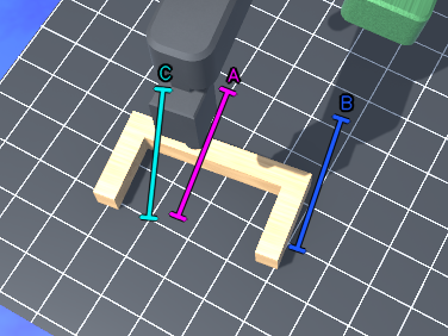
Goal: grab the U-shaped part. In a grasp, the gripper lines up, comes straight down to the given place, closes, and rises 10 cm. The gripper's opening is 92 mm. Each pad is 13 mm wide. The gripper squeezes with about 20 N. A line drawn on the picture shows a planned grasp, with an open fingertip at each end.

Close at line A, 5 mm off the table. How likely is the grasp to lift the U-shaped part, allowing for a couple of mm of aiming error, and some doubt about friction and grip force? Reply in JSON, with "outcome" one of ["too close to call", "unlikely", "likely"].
{"outcome": "likely"}
